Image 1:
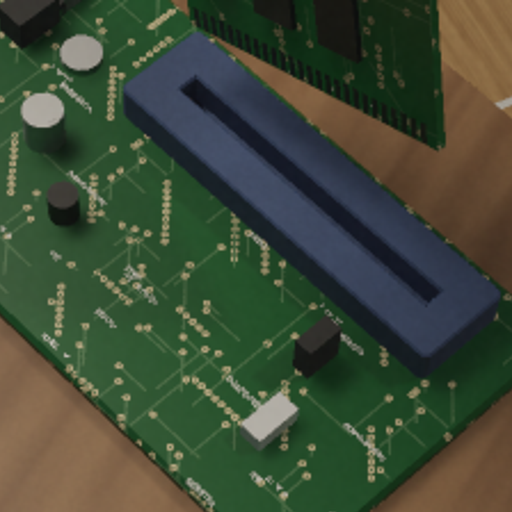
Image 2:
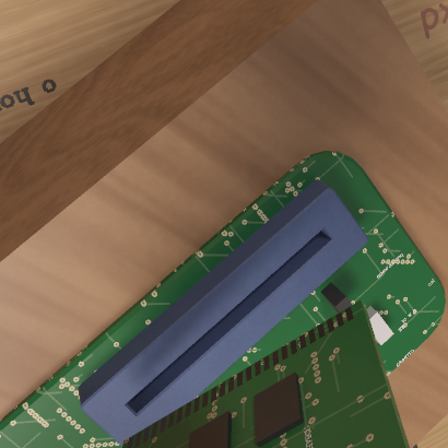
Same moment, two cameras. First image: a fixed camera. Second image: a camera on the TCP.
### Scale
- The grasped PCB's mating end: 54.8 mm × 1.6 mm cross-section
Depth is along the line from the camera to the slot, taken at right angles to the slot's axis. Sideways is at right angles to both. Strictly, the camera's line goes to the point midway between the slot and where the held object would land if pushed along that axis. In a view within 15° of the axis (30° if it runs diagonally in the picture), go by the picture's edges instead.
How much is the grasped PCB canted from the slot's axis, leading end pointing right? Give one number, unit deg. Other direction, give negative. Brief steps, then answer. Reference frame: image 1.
Leading end at (312, 83)
10 mm back along its center line: (306, 28)
If it were straight, that would be at (316, 41)
The difference has a component of 12.0 px left
At about 6.65 px/mm, that's 12.0 / 6.65 = 1.8 mm
Its tail end leans asin(1.8 / 10) = 10° that way, so its leading end points right
=> 10

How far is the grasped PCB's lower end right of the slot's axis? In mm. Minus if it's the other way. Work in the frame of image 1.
-1.1

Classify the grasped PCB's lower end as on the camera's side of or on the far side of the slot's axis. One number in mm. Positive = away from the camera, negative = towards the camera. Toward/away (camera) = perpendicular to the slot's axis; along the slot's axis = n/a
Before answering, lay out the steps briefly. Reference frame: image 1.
Image 1: leading end at (312, 83), slot at (308, 187)
Image 2: leading end at (239, 375), slot at (232, 319)
Let g be the gap along the axis, d the offset away from image 1's camera, and s the offset to the right in image 1
s ≈ -1.1 mm
In image 1 it looks 15.8 mm out along the axis: 0.57 g + 0.82 d = 15.8
In image 2 it looks 9.0 mm out along the axis: 0.55 g - 0.56 d - 0.62 s = 9.0
Solving: g = 20.3 mm, d = 5.1 mm
=> 5.1

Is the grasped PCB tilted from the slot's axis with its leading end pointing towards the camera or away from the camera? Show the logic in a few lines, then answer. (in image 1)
Leading end at (312, 83)
10 mm back along its center line: (306, 28)
If it were straight, that would be at (316, 41)
The difference has a component of 15.3 px away from the camera
At about 5.36 px/mm, that's 15.3 / 5.36 = 2.9 mm
Its tail end leans asin(2.9 / 10) = 17° that way, so its leading end points towards the camera
=> towards
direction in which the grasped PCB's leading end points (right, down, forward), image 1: [0.14, 0.65, 0.75]
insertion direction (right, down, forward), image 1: [-0.01, 0.39, 0.92]
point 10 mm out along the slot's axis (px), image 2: (247, 342)
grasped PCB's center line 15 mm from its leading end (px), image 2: (239, 436)
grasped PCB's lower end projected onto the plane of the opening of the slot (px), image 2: (209, 323)
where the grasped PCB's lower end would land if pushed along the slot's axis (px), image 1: (304, 161)

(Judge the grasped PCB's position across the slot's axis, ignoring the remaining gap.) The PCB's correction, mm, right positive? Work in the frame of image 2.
4.6 mm
